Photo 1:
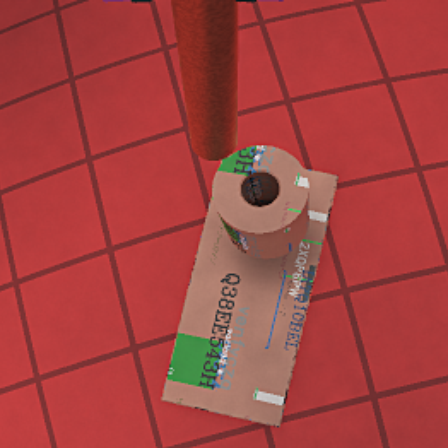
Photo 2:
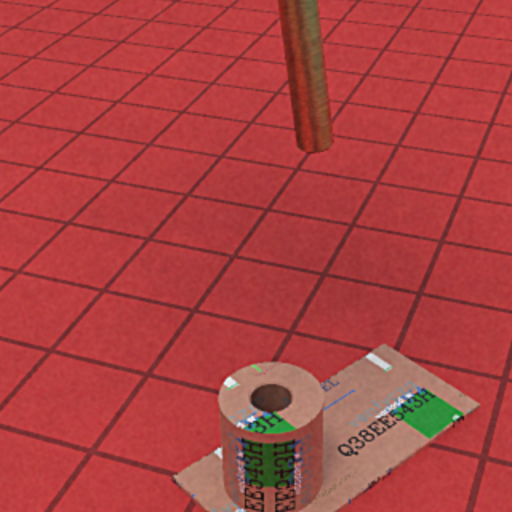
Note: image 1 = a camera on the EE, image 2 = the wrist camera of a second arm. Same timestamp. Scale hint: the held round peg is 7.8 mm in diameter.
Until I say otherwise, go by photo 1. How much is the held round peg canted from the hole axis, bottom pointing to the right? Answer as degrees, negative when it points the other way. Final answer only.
-7
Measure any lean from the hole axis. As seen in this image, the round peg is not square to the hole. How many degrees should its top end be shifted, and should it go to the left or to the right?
7 degrees, to the left
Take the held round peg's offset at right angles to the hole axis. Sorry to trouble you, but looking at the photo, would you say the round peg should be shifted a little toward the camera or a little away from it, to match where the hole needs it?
away
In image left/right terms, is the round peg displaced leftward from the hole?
Yes
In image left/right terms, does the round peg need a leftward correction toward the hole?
No
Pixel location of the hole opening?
(260, 188)
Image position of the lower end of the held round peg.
(214, 142)
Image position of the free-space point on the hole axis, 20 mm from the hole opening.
(253, 159)
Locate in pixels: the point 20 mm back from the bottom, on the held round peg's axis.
(210, 82)
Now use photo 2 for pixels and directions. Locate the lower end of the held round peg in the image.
(315, 145)
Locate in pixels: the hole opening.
(271, 396)
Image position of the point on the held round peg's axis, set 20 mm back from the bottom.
(304, 56)
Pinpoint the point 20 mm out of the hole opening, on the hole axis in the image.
(269, 328)
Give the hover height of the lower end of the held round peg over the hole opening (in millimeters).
61 mm
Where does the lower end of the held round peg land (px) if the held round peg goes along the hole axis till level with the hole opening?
(313, 370)
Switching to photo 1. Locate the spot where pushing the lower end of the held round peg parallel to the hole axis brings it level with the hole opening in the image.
(247, 237)
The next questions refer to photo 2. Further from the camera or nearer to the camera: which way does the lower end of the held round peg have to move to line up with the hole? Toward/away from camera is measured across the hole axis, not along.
nearer
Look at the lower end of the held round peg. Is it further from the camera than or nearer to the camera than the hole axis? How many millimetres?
further, 9 mm
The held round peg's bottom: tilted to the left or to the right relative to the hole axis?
right
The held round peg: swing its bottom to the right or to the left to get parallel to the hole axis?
left
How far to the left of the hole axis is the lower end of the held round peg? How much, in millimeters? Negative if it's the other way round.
-10
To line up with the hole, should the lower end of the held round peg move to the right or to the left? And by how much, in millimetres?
left, 10 mm
